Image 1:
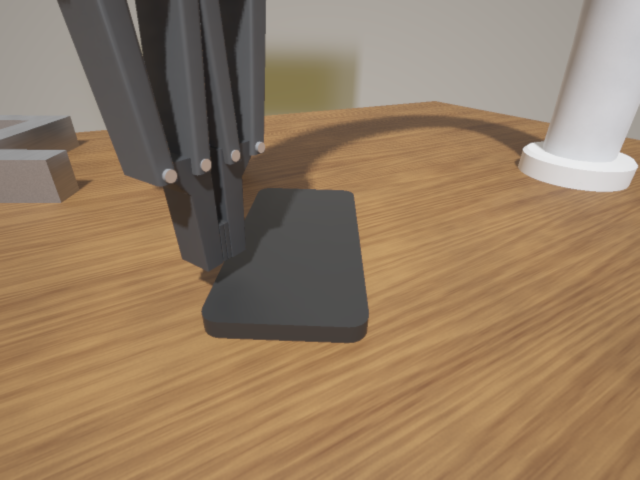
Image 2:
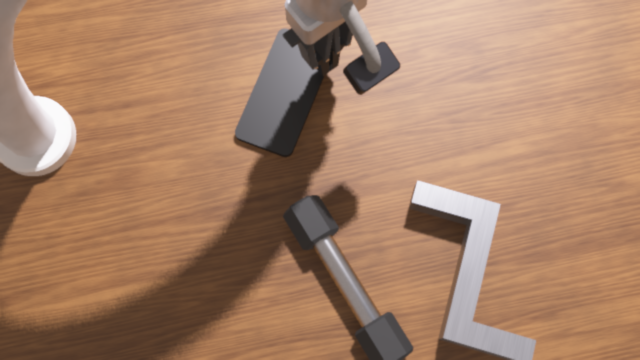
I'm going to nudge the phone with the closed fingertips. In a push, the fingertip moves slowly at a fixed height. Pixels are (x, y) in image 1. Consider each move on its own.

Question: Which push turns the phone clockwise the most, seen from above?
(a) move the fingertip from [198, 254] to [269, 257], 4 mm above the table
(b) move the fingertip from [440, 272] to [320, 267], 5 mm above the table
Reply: (b)
